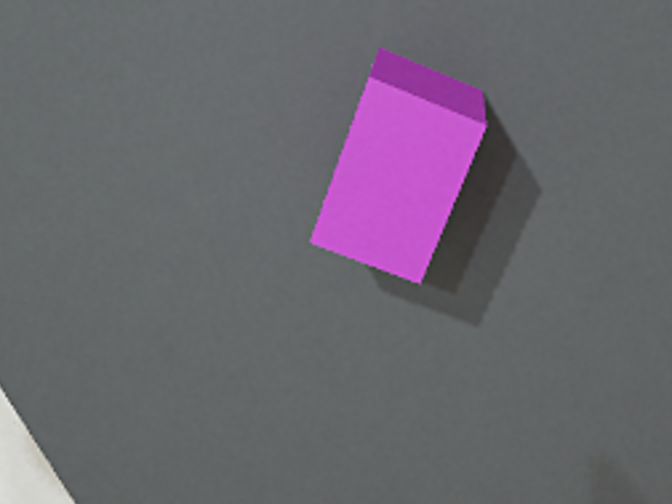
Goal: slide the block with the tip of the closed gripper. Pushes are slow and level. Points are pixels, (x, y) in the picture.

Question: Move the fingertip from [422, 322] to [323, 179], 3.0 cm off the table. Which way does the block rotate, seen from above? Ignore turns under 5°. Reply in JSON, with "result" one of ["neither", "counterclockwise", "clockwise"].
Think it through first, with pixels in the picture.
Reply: In the picture, it goes mostly up.
The center of mass is at [399, 163]. Projected to the push's height, it's at [397, 174].
The push's line passes left of the center of mass.
Pushing up, left of the center of mass, turns it clockwise.
Answer: {"result": "clockwise"}
